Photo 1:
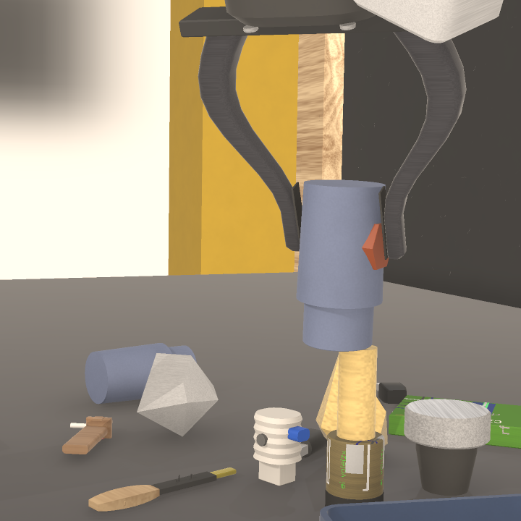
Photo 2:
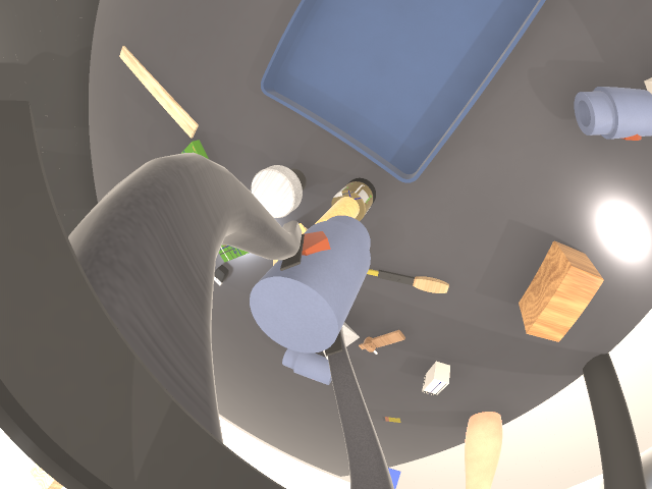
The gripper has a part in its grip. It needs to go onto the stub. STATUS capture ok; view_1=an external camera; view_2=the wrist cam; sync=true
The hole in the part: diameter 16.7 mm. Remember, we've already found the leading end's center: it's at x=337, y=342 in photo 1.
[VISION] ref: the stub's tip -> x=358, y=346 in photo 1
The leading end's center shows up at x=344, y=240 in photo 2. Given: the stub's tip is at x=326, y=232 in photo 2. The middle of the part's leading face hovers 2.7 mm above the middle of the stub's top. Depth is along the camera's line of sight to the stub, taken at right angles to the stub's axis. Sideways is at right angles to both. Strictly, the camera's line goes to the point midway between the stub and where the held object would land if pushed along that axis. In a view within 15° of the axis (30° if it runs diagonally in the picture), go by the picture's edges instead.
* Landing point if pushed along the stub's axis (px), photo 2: x=345, y=238
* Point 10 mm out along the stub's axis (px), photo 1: x=358, y=322
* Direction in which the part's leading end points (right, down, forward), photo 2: [0.32, -0.41, 0.85]
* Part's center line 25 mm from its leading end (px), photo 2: x=328, y=263
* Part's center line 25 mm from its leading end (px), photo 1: x=340, y=280
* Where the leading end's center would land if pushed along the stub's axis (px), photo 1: x=337, y=349
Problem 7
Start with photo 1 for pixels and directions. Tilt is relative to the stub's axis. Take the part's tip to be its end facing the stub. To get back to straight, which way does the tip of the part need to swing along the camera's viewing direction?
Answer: Toward the camera
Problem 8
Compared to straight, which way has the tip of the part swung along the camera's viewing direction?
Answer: Away from the camera
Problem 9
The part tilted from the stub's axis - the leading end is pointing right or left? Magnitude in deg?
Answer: 1° left
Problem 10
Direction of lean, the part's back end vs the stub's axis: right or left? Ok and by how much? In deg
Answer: 1° right
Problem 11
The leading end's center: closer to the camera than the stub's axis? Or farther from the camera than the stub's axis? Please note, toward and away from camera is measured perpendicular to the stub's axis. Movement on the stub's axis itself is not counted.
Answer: Closer
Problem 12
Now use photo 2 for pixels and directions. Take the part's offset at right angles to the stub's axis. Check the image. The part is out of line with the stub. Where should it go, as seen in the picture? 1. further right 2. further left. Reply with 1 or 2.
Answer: 2
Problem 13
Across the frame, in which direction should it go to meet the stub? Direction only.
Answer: left
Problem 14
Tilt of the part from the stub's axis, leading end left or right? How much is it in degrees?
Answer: 0°
